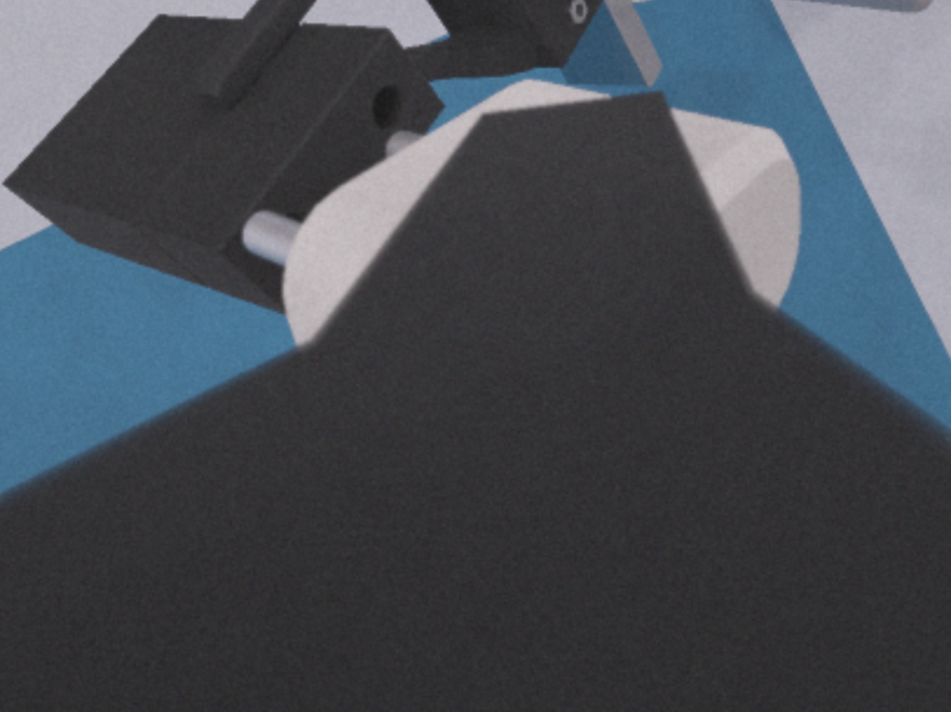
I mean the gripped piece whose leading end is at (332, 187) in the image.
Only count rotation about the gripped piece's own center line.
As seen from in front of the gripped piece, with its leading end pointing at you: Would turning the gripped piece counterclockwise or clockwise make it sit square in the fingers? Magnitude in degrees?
Clockwise, 3 degrees
